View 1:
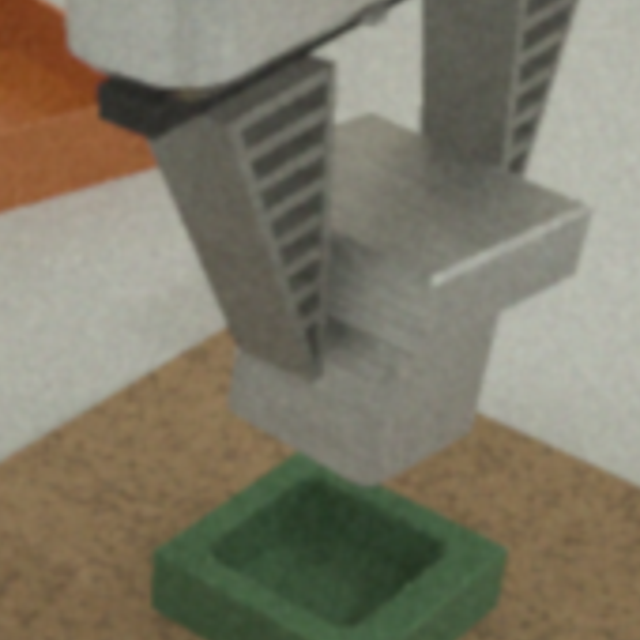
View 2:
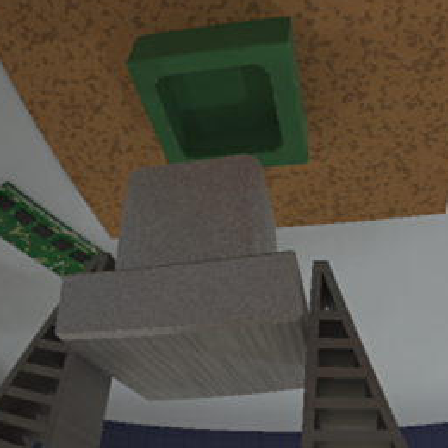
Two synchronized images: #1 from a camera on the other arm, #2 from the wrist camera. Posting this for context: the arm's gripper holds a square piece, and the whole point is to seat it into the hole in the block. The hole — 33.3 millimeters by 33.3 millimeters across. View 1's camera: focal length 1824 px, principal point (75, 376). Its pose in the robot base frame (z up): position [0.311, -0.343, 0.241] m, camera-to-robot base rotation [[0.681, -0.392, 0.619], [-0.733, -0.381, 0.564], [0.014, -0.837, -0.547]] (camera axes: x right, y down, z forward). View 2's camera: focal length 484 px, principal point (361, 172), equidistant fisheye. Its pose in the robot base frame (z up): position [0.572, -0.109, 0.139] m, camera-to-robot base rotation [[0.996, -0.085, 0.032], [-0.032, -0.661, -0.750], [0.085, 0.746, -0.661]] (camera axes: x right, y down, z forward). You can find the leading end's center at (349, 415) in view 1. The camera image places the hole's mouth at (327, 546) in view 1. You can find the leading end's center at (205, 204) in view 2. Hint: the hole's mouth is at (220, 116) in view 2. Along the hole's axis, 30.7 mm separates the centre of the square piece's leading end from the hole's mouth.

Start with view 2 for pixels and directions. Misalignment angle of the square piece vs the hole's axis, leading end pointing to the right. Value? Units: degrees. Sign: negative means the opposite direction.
-5
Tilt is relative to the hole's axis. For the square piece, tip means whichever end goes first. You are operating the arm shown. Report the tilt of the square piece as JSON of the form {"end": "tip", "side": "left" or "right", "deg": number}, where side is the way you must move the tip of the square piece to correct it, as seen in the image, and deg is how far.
{"end": "tip", "side": "right", "deg": 5}
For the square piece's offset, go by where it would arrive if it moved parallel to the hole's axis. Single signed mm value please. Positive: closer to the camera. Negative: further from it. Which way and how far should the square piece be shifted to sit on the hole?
2
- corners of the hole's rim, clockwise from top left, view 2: (150, 78), (266, 64), (284, 150), (183, 160)
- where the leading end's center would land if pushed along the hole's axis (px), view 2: (219, 121)
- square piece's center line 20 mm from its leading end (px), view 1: (370, 314)
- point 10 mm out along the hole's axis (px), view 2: (216, 140)
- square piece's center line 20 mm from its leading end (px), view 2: (204, 273)
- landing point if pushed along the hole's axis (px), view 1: (333, 554)
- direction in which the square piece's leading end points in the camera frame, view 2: [-0.17, -0.76, 0.63]
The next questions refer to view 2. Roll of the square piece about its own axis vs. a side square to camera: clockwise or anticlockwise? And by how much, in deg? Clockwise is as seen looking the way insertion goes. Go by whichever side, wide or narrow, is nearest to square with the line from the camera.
15° anticlockwise
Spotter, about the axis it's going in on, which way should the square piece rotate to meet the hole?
Counterclockwise
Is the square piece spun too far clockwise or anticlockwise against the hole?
clockwise
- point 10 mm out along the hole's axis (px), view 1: (332, 503)
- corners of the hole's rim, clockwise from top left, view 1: (199, 548), (309, 471), (454, 545), (348, 632)
